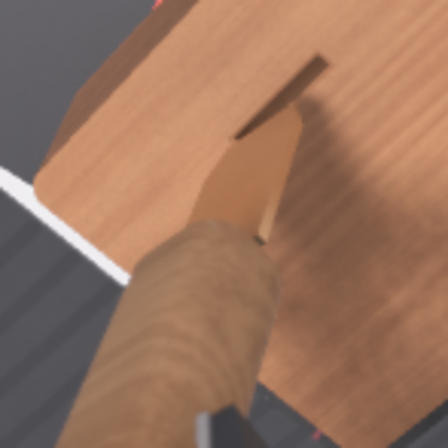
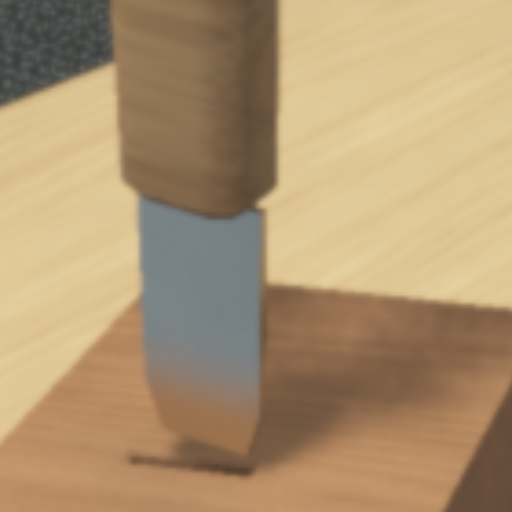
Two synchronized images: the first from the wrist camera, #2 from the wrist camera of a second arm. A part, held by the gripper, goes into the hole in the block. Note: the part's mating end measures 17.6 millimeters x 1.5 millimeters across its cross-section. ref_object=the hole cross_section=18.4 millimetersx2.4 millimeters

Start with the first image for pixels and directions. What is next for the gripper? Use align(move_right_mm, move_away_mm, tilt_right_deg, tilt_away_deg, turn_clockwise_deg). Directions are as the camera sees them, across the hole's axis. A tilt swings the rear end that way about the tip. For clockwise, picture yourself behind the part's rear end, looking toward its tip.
align(2.2, -2.4, 5, -6, -7)
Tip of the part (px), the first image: [261, 127]
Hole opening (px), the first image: [280, 103]
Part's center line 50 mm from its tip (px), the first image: [190, 326]
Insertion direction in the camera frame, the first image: [0.13, -0.46, 0.88]
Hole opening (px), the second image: [190, 462]
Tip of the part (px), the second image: [206, 441]
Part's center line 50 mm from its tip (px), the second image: [198, 108]
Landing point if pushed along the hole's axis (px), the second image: [210, 467]
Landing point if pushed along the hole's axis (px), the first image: [263, 116]
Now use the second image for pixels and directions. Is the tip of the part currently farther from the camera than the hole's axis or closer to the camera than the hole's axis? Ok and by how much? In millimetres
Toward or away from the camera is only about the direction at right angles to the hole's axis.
Closer, 1.9 mm
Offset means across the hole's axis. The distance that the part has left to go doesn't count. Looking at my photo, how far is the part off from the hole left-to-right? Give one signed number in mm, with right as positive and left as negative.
+2.6 mm
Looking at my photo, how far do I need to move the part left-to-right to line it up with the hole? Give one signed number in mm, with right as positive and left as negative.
-2.6 mm
